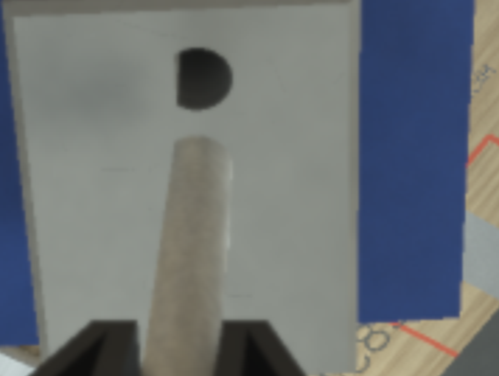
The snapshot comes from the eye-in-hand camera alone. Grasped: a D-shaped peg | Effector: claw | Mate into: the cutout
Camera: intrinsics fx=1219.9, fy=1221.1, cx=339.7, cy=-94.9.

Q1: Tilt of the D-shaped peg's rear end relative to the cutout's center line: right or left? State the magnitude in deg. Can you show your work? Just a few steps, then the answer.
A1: Leading end at (196, 164)
20 mm back along its center line: (182, 300)
If it were straight, that would be at (193, 299)
The difference has a component of 11.2 px left
At about 12.11 px/mm, that's 11.2 / 12.11 = 0.9 mm
Its rear end leans asin(0.9 / 20) = 3° that way, so its leading end points right
Answer: Left, 3°
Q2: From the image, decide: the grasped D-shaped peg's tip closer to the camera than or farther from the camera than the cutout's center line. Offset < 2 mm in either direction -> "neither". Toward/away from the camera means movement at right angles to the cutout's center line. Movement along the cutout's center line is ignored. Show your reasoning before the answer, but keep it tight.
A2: Leading end at (196, 164), cutout at (196, 79)
Gap along the axis ≈ 9.8 mm
Pushed straight in, it lands at (198, 112)
Its miss has a component of 33.3 px farther from the camera
Scale that way ≈ 8.32 px/mm
Offset = 33.3 / 8.32 = 4.0 mm
Answer: Farther
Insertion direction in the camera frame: [-0.09, -0.37, 0.93]
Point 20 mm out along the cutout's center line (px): (193, 190)
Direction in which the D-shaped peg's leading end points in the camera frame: [-0.05, -0.37, 0.93]
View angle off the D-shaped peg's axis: 34°
